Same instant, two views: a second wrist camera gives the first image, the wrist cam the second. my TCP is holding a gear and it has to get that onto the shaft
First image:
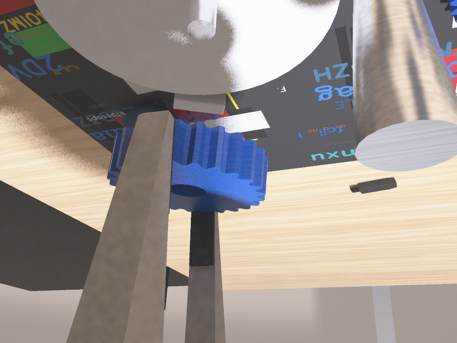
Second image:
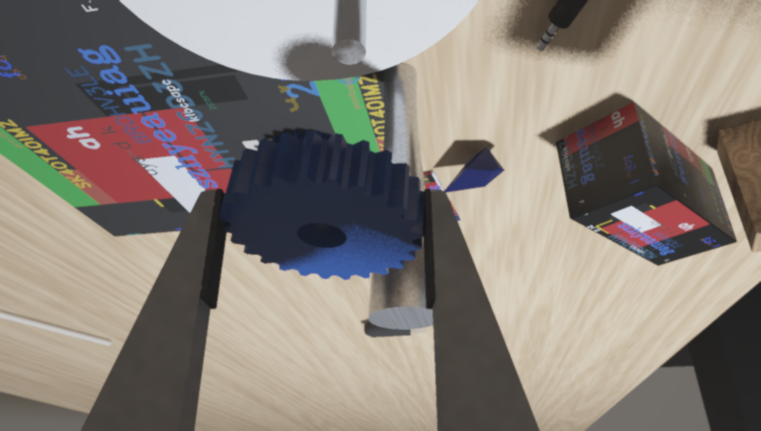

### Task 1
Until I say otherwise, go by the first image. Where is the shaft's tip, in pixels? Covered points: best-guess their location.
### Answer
(201, 32)

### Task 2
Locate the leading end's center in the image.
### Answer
(191, 155)

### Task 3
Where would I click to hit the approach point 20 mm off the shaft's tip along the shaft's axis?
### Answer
(196, 80)

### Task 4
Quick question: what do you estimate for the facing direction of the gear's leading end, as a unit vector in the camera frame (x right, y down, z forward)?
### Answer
[0.09, -0.93, 0.36]

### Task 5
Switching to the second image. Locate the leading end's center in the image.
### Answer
(328, 194)

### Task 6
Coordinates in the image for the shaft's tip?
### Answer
(348, 55)

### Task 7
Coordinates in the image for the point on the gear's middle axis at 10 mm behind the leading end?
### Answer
(322, 230)

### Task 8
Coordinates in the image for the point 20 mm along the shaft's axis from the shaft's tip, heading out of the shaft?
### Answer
(346, 112)

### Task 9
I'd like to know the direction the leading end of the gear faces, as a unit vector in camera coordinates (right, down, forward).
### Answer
[0.08, -0.84, 0.54]

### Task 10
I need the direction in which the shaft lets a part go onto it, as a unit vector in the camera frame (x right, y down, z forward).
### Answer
[0.00, -0.88, 0.48]

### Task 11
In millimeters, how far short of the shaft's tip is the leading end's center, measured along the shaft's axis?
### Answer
44.9 mm

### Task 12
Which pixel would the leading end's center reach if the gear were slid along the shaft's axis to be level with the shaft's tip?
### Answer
(335, 53)

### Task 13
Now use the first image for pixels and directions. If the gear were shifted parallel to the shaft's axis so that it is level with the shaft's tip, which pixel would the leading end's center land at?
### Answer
(201, 40)

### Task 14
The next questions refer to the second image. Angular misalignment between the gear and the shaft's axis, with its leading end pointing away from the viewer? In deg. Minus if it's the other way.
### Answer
+3

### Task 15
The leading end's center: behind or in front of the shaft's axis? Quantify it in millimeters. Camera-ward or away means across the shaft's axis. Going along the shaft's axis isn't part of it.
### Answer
0.4 mm in front

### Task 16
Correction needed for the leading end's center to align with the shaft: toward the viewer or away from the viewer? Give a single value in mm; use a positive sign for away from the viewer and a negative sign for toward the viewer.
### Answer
+0.4

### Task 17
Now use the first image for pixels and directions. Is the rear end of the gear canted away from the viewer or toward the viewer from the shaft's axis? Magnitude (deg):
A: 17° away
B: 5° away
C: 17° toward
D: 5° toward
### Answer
B

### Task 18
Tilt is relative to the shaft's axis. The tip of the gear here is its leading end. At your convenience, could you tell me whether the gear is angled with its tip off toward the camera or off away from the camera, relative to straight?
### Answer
Toward
